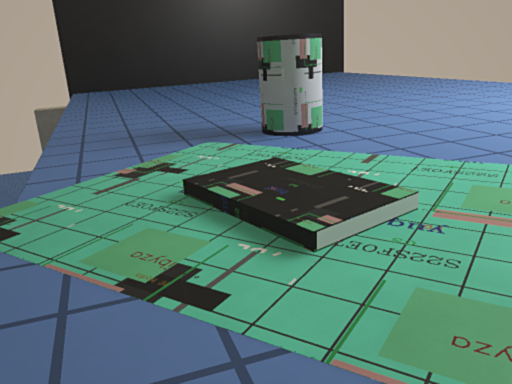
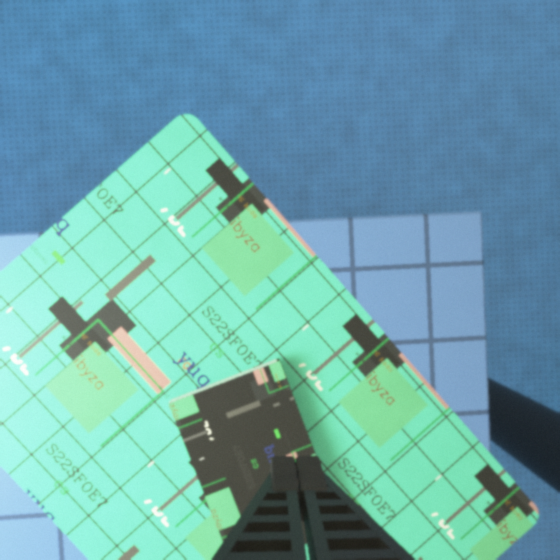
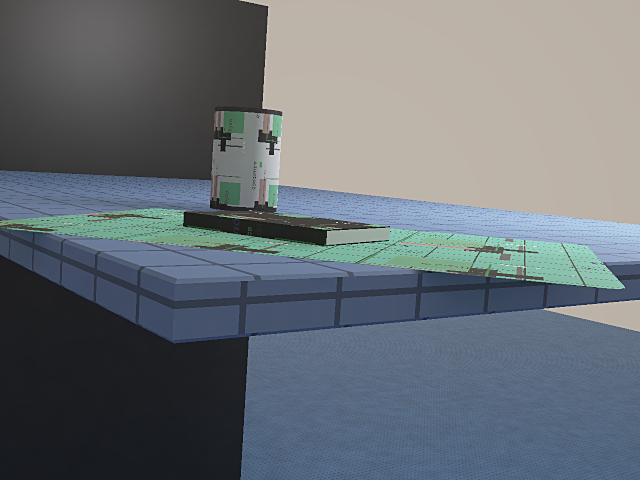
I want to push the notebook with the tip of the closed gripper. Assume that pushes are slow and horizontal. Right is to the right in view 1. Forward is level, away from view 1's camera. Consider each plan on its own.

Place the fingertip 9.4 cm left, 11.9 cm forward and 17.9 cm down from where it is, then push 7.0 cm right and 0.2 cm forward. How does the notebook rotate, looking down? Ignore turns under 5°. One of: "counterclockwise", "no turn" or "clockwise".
clockwise

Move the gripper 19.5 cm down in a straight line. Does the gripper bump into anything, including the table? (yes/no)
yes

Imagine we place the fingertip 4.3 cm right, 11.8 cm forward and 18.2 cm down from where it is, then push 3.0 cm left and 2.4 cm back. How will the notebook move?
It slides along with almost no turn.

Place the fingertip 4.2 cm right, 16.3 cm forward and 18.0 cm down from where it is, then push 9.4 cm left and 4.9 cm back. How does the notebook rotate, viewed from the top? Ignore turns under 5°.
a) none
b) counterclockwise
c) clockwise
b

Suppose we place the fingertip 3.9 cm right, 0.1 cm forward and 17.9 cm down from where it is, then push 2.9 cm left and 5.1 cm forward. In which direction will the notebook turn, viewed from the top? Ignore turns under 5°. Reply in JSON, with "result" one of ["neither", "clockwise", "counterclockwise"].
{"result": "neither"}

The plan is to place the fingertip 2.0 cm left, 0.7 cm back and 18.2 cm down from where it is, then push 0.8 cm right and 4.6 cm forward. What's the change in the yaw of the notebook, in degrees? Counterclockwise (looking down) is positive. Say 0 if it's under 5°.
11

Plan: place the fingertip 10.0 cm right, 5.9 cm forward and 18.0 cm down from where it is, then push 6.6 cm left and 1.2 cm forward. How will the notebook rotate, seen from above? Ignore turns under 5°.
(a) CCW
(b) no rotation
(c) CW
c

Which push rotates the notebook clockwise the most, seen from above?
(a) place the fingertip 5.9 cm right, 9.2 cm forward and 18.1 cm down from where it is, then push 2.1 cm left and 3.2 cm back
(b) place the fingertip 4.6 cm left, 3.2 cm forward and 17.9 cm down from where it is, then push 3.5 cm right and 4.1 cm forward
(a)

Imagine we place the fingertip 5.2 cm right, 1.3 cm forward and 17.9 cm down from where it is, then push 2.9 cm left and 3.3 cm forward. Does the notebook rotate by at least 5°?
No.

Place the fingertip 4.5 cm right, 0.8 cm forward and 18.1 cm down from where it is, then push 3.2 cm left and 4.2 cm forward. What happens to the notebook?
It slides along with almost no turn.

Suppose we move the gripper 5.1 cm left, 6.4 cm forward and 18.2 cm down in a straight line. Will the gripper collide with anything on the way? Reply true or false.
true

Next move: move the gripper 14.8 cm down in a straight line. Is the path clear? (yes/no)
yes
